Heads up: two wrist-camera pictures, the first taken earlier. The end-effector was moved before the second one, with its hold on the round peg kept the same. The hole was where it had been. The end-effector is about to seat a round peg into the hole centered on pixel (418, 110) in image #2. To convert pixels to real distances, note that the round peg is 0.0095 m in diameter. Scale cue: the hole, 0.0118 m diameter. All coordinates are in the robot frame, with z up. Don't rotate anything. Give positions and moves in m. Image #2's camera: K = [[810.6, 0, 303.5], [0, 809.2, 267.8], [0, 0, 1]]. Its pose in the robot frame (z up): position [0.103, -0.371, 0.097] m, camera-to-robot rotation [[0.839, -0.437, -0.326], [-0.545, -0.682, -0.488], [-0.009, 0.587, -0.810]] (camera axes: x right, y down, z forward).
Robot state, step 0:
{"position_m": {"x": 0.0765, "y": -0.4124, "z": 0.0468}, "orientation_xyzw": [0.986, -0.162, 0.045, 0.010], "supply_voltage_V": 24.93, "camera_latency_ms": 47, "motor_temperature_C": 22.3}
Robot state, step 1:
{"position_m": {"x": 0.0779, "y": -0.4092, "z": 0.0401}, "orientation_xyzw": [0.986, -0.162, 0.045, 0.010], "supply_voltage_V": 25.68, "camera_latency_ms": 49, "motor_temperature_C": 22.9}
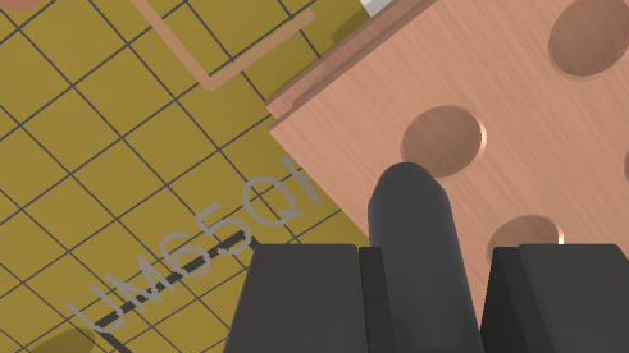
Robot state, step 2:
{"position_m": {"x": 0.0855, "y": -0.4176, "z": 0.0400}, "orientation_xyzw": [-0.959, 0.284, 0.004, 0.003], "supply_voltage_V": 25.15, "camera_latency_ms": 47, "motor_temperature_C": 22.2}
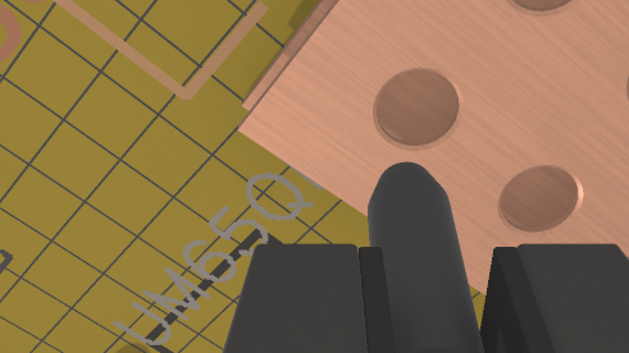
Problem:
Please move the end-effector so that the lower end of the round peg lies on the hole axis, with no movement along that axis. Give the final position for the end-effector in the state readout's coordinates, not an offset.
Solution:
{"x": 0.0887, "y": -0.4198, "z": 0.0400}

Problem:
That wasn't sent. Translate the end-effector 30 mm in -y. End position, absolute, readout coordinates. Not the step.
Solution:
{"x": 0.0855, "y": -0.4476, "z": 0.0400}
